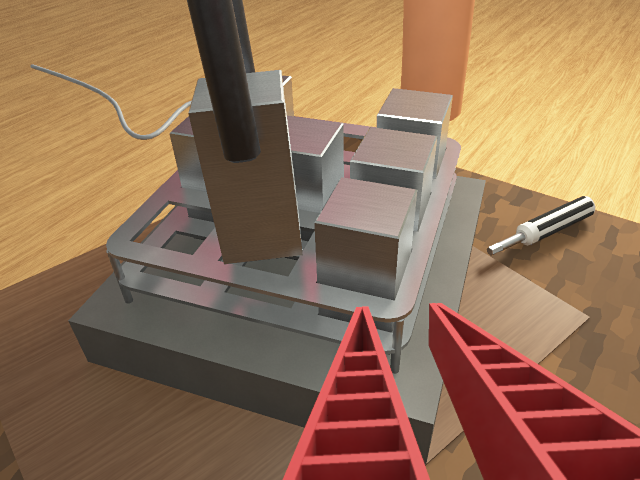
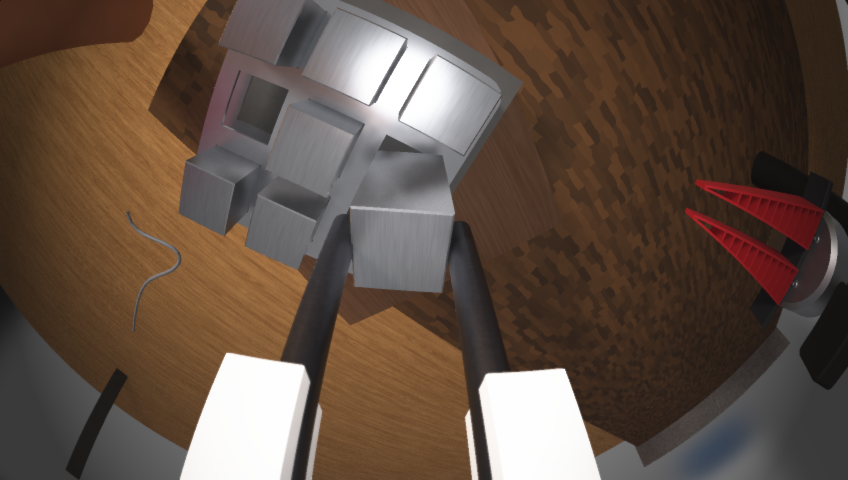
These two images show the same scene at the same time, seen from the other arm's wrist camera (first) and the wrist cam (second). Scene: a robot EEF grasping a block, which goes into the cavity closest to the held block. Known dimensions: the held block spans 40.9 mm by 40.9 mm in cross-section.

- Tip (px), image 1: (263, 237)
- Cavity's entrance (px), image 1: (267, 244)
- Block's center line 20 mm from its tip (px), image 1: (258, 207)
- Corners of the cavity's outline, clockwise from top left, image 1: (250, 216), (315, 229), (288, 276), (217, 260)
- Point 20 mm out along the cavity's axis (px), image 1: (264, 216)
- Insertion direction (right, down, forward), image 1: [0.03, 0.77, 0.64]
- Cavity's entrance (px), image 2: (399, 174)
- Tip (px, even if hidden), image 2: (408, 181)
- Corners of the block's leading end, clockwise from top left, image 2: (379, 151), (440, 155), (434, 210), (377, 206)
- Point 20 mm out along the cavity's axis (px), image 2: (399, 184)
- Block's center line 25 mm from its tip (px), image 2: (406, 196)
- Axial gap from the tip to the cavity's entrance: 9.8 mm
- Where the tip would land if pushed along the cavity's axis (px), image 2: (407, 177)
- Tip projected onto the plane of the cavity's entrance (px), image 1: (265, 251)
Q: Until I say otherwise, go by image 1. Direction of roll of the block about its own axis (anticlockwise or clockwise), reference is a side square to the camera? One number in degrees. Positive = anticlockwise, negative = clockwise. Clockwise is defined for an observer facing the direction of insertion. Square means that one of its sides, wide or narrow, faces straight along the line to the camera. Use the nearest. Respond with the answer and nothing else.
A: -6
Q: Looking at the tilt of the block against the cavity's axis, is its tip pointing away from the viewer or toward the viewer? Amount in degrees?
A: 4° toward
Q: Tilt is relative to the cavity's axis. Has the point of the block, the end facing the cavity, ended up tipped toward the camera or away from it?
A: Toward the camera
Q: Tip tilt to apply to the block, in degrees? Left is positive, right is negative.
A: +2°
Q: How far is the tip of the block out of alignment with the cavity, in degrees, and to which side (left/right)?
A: 2 degrees, right
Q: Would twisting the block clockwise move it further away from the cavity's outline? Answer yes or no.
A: No
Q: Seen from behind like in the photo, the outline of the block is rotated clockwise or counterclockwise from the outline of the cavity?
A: counterclockwise
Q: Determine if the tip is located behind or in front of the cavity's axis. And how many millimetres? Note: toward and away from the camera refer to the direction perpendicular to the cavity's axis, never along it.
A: 5.6 mm in front
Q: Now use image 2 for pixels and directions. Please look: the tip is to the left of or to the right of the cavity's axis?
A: Right
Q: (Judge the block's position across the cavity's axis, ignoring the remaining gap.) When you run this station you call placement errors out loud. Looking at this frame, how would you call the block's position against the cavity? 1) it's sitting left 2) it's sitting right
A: 2
